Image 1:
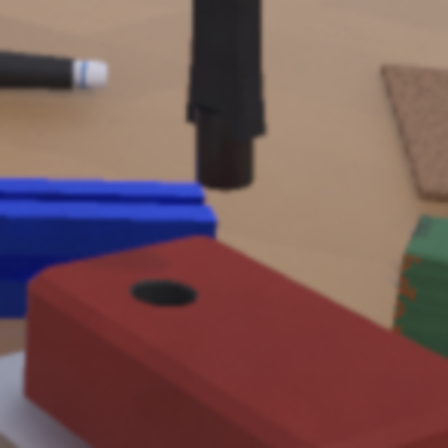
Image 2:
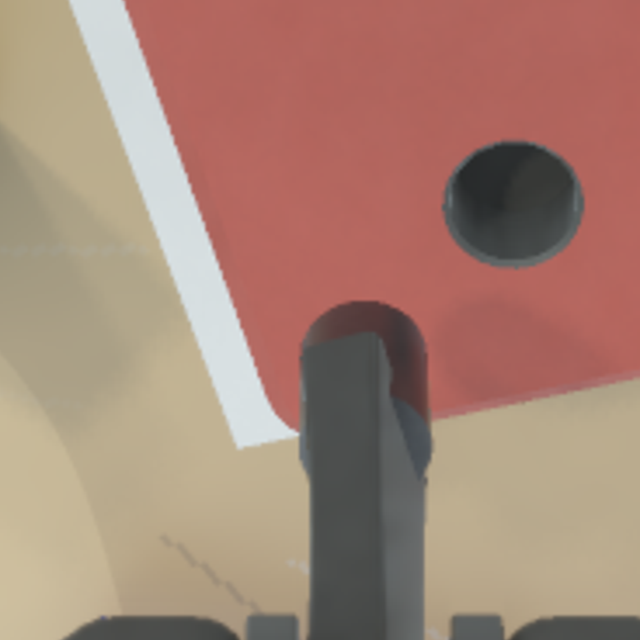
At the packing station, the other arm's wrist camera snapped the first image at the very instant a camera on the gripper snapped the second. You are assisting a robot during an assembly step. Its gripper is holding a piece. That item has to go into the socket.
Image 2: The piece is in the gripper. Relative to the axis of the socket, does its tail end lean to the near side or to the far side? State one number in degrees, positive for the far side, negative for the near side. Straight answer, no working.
1

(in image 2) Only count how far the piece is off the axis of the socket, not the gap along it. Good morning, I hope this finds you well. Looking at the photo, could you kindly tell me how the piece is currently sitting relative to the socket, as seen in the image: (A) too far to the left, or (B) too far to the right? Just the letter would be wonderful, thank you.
A

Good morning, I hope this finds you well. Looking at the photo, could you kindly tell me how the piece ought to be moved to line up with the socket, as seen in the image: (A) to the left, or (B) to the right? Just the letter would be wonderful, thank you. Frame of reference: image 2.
B

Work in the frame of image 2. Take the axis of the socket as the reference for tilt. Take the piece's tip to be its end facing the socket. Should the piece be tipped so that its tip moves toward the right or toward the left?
Its tip should move toward the right.

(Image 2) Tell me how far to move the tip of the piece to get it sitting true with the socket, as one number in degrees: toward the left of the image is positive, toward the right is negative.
-5°

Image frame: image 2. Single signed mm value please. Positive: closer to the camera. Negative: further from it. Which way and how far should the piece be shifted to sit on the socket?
4

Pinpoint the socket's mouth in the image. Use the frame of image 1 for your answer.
(163,292)

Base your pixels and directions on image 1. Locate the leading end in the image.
(224,181)

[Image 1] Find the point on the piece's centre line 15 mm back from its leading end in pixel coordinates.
(225,71)

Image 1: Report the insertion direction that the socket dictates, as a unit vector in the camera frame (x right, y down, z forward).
[-0.07, 0.93, 0.36]

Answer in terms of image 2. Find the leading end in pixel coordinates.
(363,352)

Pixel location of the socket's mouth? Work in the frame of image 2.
(513,205)

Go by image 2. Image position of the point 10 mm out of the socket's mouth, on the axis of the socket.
(509,280)

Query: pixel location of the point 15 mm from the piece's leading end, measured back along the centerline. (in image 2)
(366,493)

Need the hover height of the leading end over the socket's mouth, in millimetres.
14

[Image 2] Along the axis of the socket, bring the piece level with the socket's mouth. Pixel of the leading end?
(378,245)

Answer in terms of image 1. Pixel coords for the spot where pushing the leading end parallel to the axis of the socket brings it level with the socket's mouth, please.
(214,278)

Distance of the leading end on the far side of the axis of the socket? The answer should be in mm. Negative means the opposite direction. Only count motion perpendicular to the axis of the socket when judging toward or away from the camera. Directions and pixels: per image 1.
7

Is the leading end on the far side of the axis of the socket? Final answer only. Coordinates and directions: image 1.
yes
